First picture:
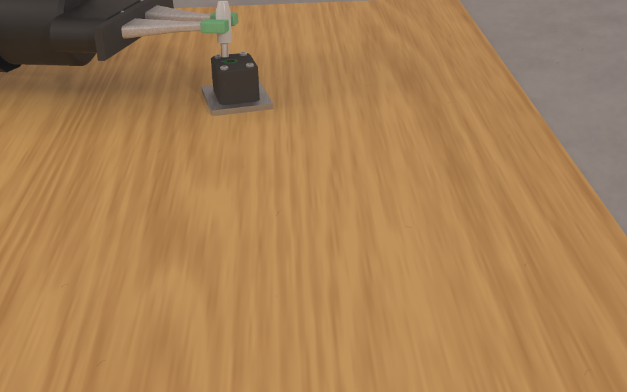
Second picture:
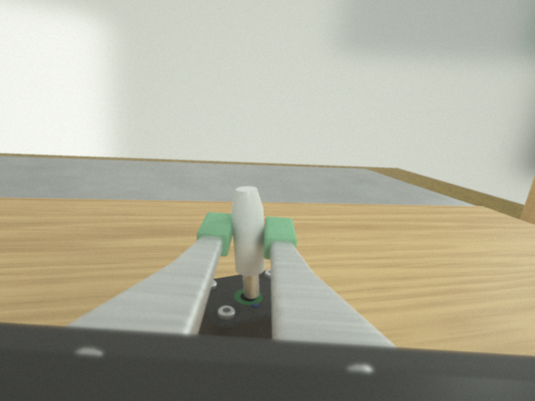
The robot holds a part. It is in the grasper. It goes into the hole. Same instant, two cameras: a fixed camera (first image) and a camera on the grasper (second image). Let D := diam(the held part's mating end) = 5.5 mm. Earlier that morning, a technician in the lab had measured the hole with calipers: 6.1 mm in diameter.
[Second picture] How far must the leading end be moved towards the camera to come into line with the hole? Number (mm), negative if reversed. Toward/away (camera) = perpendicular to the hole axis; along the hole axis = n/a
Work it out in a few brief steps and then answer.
The second picture: leading end at (251, 296), hole at (248, 296)
The first picture: leading end at (224, 57), hole at (230, 61)
Let g be the gap along the axis, d the offset away from the second picture's camera, and s the offset to the right in the second picture
s ≈ 1.2 mm
In the second picture it looks 0.3 mm out along the axis: 0.84 g + 0.54 d = 0.3
In the first picture it looks -3.8 mm across the axis (right is positive): 0.94 d - 0.35 s = -3.8
Solving: g = 2.7 mm, d = -3.6 mm
Answer: -3.6
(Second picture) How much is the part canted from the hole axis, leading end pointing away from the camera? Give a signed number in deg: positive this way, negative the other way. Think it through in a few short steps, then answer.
Leading end at (251, 296)
30 mm back along its center line: (247, 216)
If it were straight, that would be at (260, 216)
The difference has a component of 0.2 px nearer to the camera
At about 1.0 px/mm, that's 0.2 / 1.0 = 0.2 mm
Its upper end leans asin(0.2 / 30) = 0° that way
Answer: 0
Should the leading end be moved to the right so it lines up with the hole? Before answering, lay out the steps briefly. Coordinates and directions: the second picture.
Leading end at (251, 296), hole at (248, 296)
Gap along the axis ≈ 2.8 mm
Pushed straight in, it lands at (251, 302)
Its miss has a component of 3.3 px to the right
Scale that way ≈ 2.76 px/mm
Offset = 3.3 / 2.76 = 1.2 mm
Answer: No
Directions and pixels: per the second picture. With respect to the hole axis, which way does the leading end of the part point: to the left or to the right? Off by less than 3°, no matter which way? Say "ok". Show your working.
Leading end at (251, 296)
30 mm back along its center line: (247, 216)
If it were straight, that would be at (260, 216)
The difference has a component of 12.5 px to the left
At about 3.04 px/mm, that's 12.5 / 3.04 = 4.1 mm
Its upper end leans asin(4.1 / 30) = 8° that way, so its leading end points to the right
Answer: Right
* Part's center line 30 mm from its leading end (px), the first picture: (223, 15)
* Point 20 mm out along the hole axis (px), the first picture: (228, 33)
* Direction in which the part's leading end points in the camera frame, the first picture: [0.00, 0.95, 0.32]
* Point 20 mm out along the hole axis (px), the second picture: (253, 247)
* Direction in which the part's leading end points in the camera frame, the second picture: [0.03, 0.96, 0.29]
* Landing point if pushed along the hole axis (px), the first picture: (225, 61)
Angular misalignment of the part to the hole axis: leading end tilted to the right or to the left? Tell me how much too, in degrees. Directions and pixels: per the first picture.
Left, 2°
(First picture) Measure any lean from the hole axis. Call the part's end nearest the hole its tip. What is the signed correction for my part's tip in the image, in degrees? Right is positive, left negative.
2°
